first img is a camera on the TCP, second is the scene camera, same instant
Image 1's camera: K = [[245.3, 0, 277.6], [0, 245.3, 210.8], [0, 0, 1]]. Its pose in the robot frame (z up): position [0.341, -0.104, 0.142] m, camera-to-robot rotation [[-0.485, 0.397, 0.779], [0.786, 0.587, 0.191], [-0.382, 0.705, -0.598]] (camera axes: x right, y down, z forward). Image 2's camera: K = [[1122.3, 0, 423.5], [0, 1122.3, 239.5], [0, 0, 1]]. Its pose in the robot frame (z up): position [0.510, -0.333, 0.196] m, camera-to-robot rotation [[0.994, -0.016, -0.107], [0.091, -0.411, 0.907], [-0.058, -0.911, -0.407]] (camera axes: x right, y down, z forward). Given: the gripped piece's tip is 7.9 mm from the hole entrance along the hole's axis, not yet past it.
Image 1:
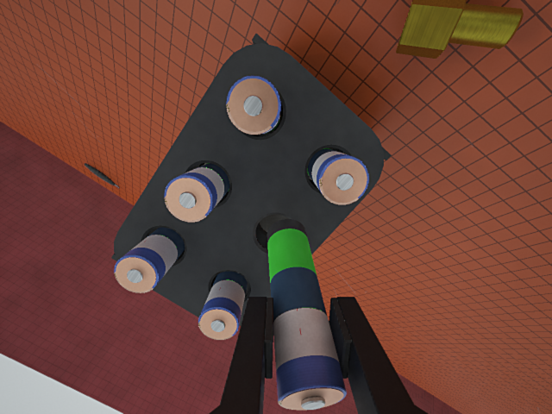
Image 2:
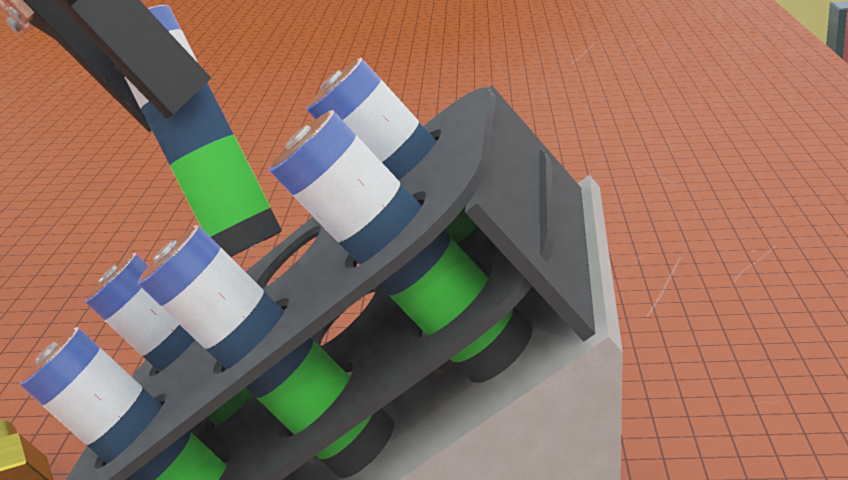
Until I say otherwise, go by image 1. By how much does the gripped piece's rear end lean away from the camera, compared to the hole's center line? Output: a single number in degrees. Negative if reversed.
19.3
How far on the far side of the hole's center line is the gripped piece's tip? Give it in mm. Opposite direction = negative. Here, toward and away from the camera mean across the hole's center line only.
-3.7
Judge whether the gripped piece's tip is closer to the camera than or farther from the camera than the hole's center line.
Closer
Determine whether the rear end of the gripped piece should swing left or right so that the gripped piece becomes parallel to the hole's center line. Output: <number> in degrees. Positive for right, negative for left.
-4.0
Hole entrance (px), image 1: [275, 234]
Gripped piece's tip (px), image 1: [286, 233]
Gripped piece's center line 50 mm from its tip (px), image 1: [303, 341]
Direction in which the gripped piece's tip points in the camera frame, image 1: [-0.08, -0.60, 0.79]
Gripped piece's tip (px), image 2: [251, 247]
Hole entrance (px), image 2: [287, 257]
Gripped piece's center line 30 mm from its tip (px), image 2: [198, 143]
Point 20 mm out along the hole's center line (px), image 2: [233, 202]
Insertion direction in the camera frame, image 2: [0.66, 0.71, 0.25]
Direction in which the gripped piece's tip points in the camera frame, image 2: [0.44, 0.89, 0.07]
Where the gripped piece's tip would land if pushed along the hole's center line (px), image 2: [272, 268]
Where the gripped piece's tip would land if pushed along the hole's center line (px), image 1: [285, 227]
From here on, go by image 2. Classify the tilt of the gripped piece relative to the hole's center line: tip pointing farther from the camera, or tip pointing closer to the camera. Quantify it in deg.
Closer, 8.7 deg
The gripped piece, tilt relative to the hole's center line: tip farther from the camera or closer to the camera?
Closer
